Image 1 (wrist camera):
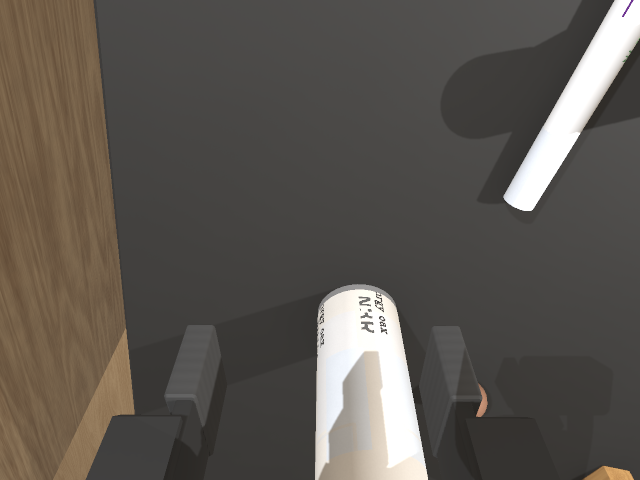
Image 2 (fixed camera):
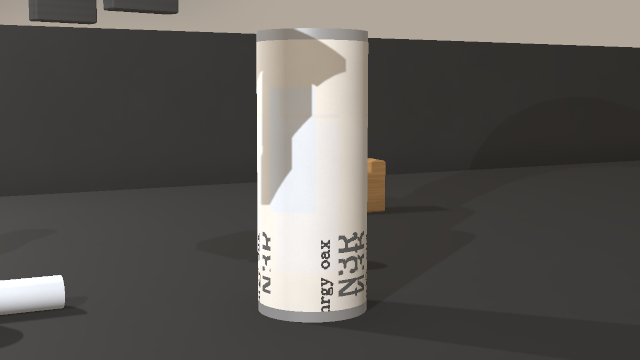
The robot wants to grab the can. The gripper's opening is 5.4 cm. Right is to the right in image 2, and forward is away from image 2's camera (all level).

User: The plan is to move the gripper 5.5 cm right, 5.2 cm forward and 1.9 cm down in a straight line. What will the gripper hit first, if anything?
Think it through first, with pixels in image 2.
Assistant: Path of the gripper's tip: (99, 17) to (261, 73)
Height above the table: 13.3 cm to 11.4 cm
Nothing is in the way.
Answer: Nothing
